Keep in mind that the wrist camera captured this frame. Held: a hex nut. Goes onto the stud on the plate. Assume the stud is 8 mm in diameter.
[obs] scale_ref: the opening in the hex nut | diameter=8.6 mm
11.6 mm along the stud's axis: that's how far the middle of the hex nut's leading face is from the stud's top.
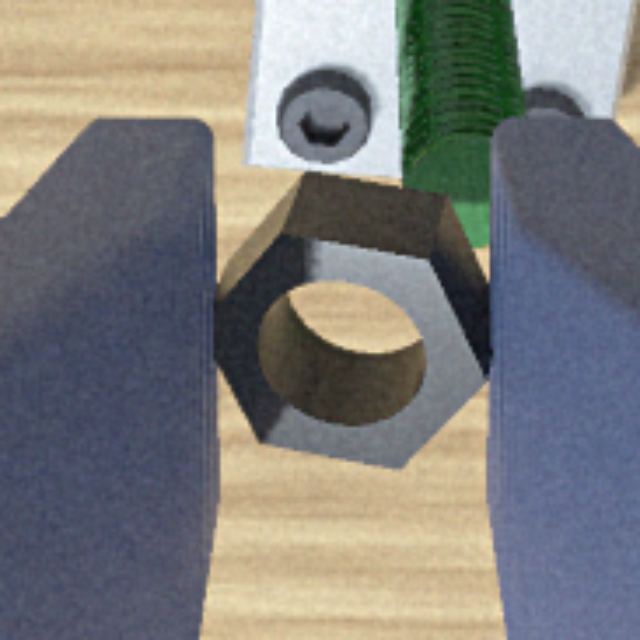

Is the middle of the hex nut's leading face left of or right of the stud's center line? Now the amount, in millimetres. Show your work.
Leading end at [365, 283], stud at [469, 195]
Gap along the axis ≈ 11.6 mm
Pushed straight on, it lands at [364, 167]
Its miss has a component of 103.8 px left
Scale that way ≈ 17.44 px/mm
Offset = 103.8 / 17.44 = 6.0 mm
Final answer: 6.0 mm left

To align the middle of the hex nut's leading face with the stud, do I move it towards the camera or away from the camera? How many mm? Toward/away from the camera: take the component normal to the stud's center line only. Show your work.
Leading end at [365, 283], stud at [469, 195]
Gap along the axis ≈ 11.6 mm
Pushed straight on, it lands at [364, 167]
Its miss has a component of 32.7 px towards the camera
Scale that way ≈ 14.8 px/mm
Offset = 32.7 / 14.8 = 2.2 mm
Final answer: 2.2 mm away

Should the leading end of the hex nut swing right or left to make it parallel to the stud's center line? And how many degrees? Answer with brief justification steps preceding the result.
Leading end at [365, 283]
10 mm back along its center line: [329, 390]
If it were straight, that would be at [366, 400]
The difference has a component of 36.4 px left
At about 20.47 px/mm, that's 36.4 / 20.47 = 1.8 mm
Its back end leans asin(1.8 / 10) = 10° that way, so its leading end points right
Final answer: 10° left

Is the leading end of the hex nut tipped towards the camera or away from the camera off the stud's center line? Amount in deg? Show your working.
If it were straight, the hex nut would be seen about 35° from end-on
It's seen about 33° from end-on
Its back end leans 35 - 33 = 2° towards the camera, so its leading end points away from the camera
Final answer: 2° away

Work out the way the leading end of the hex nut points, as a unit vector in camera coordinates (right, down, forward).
[0.18, -0.45, 0.88]
